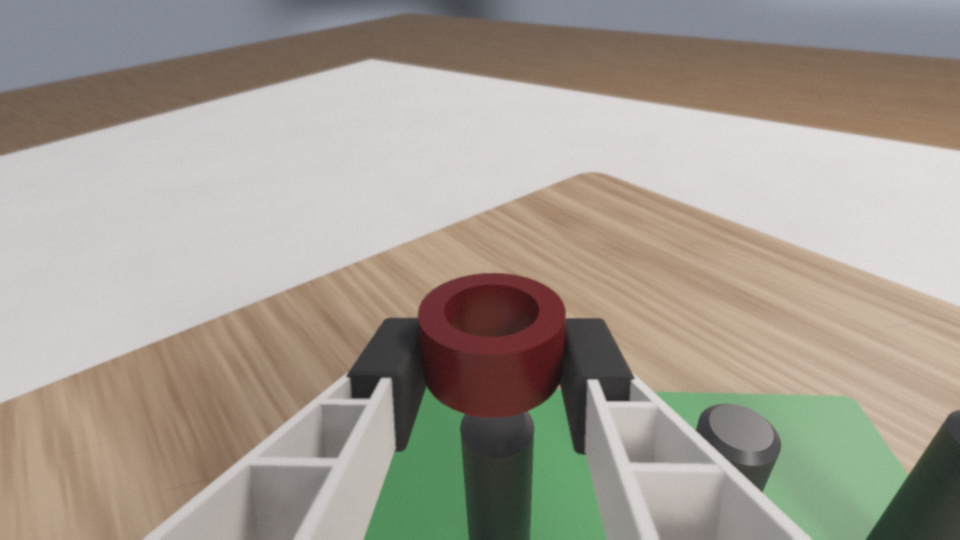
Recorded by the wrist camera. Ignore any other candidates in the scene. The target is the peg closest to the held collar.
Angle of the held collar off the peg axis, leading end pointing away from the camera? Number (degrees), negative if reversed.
-5
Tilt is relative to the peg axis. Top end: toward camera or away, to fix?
toward
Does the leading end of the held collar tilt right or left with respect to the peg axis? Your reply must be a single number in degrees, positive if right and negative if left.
0
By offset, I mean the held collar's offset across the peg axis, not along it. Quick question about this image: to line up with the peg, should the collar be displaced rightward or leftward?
It should be displaced rightward.
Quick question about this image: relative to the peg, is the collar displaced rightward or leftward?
It's displaced leftward.
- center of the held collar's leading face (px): (492, 368)
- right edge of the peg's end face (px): (525, 420)
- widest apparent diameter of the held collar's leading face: 138 px
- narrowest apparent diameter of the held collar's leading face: 90 px
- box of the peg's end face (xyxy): [468, 399, 525, 444]
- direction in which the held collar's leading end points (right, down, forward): [0.02, 0.88, 0.48]
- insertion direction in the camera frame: [0.03, 0.84, 0.55]
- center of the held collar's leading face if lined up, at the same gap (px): (495, 368)
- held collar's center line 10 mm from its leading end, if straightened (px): (491, 332)
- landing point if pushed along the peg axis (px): (493, 420)
